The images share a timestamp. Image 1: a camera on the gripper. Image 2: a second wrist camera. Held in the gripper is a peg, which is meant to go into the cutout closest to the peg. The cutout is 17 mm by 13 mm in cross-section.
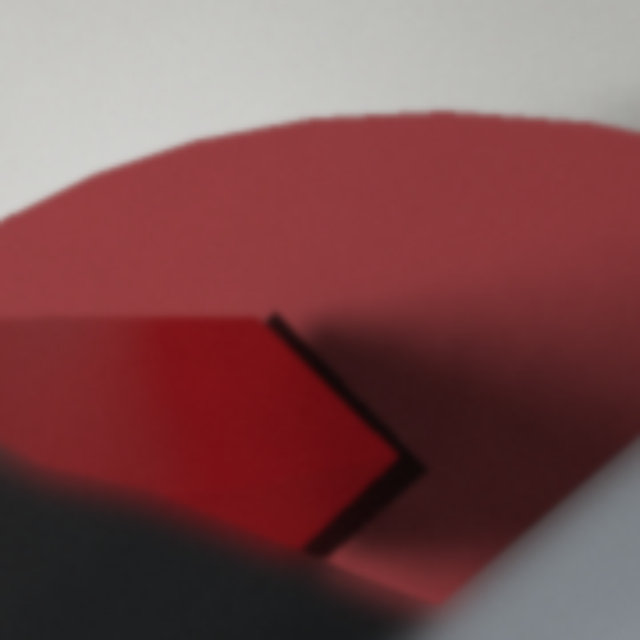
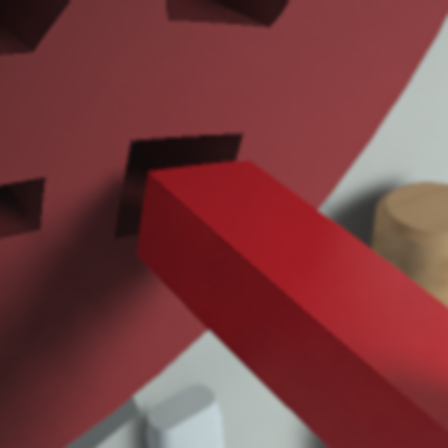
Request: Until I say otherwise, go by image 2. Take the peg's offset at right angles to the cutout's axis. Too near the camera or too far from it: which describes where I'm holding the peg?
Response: Too far from it.
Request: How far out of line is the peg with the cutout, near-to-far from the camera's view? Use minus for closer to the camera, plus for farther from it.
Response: +1.0 mm
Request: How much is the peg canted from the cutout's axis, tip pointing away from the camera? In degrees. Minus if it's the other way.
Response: 0
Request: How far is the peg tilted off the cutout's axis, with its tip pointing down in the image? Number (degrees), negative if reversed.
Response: 0
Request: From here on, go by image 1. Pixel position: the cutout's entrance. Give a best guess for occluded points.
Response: (289,445)
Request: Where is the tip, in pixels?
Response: (274,435)
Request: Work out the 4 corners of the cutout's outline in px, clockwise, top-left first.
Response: (275,310), (429,470), (304,580), (166,423)
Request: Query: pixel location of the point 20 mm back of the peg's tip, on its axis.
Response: (141,453)
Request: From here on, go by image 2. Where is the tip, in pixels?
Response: (193,205)
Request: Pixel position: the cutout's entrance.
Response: (178,183)
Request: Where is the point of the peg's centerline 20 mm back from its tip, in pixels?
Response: (275,277)
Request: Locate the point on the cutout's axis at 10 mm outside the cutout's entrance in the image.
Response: (214,213)
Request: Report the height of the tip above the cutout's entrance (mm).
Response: 4.5
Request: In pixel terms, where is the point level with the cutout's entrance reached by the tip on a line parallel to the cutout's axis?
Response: (178,192)
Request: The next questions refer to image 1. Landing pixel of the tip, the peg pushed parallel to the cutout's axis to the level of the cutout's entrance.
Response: (299,432)
